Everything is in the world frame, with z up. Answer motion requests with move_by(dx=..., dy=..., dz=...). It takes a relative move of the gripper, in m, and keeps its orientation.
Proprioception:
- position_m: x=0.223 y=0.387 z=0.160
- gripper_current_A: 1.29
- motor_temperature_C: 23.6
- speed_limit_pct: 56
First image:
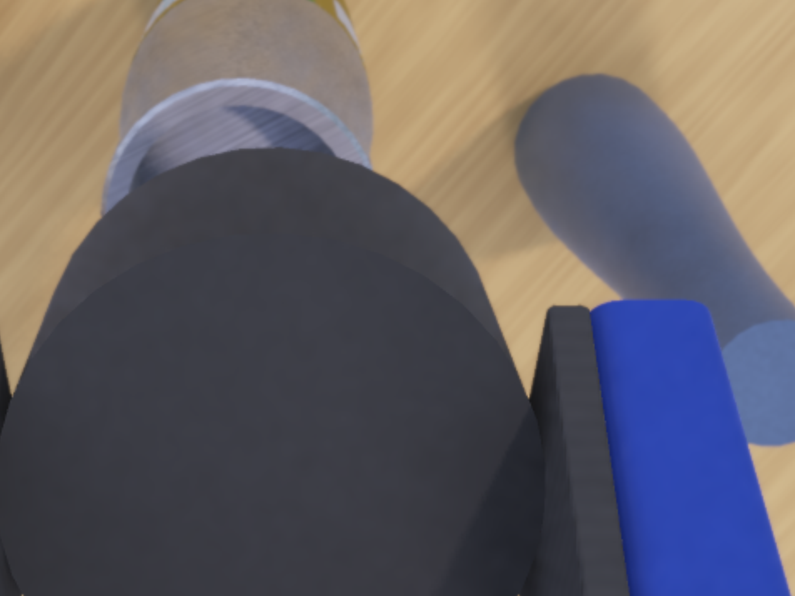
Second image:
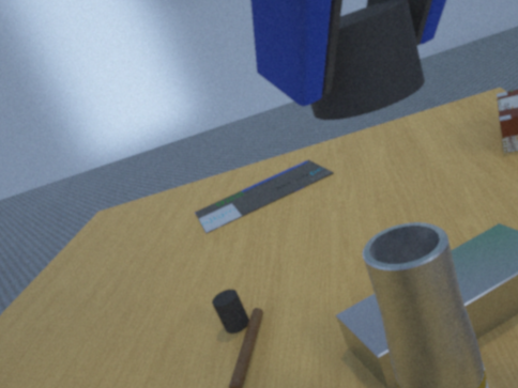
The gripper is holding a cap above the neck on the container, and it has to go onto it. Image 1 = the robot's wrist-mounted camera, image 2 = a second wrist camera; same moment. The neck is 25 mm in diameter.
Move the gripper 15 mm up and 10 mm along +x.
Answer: move_by(dx=0.010, dy=0.000, dz=0.015)
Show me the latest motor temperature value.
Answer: 23.6 C
